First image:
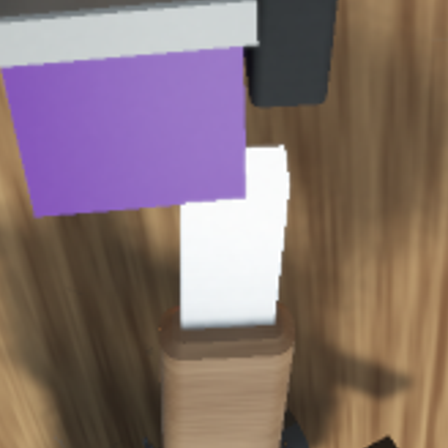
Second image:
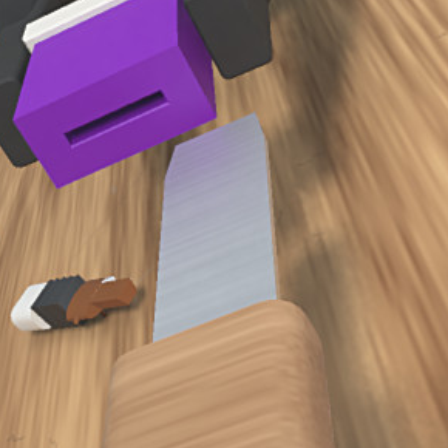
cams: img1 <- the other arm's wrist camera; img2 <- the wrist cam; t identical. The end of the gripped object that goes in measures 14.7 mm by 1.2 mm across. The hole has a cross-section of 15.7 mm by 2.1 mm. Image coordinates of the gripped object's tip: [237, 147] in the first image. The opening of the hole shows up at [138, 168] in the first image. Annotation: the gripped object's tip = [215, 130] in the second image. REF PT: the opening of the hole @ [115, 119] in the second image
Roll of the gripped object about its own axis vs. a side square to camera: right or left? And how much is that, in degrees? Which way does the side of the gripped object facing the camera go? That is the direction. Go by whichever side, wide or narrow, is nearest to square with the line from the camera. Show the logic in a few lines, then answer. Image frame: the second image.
Across its tip, its midline runs from [176, 147] to [256, 113]
Square to the camera, that would run from [171, 130] to [260, 130]
So it's rolled about 26° left
Answer: left, 26°
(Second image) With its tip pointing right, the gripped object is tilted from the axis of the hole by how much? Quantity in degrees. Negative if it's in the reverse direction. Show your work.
Tip at [215, 130]
50 mm back along its center line: [215, 382]
If it were straight, that would be at [235, 363]
The difference has a component of 19.3 px left
At about 10.04 px/mm, that's 19.3 / 10.04 = 1.9 mm
Its tail end leans asin(1.9 / 50) = 2° that way, so its tip points right
Answer: +2
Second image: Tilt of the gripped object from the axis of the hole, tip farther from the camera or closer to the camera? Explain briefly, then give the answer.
Tip at [215, 130]
50 mm back along its center line: [215, 382]
If it were straight, that would be at [235, 363]
The difference has a component of 19.0 px farther from the camera
At about 7.86 px/mm, that's 19.0 / 7.86 = 2.4 mm
Its tail end leans asin(2.4 / 50) = 3° that way, so its tip points closer to the camera
Answer: closer
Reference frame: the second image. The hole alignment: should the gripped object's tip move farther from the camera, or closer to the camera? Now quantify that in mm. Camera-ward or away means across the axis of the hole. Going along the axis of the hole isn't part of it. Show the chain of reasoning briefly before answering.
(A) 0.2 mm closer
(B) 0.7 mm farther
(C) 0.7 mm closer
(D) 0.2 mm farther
The second image: tip at [215, 130], hole at [115, 119]
The first image: tip at [237, 147], hole at [138, 168]
Let g be the gap along the axis, d the offset away from the second image's camera, and s the offset to the right in the second image
s ≈ 14.3 mm
In the second image it looks 0.2 mm out along the axis: 0.45 g + 0.89 d - 0.09 s = 0.2
In the first image it looks -1.1 mm out along the axis: 0.64 g - 0.7 d - 0.32 s = -1.1
Solving: g = 4.7 mm, d = -0.7 mm
Answer: B
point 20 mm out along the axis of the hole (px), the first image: [150, 259]
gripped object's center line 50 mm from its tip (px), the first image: [226, 339]
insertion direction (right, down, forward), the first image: [-0.04, -0.69, -0.72]
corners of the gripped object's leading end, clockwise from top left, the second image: [175, 145], [255, 112], [256, 115], [177, 149]
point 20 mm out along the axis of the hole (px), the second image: [108, 190]
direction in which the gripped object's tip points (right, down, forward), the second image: [0.00, -0.51, 0.86]
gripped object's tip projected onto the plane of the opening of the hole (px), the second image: [214, 115]
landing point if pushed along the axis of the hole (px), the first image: [236, 123]
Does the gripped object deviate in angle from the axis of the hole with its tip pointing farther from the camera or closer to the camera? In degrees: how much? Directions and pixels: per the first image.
closer, 1°
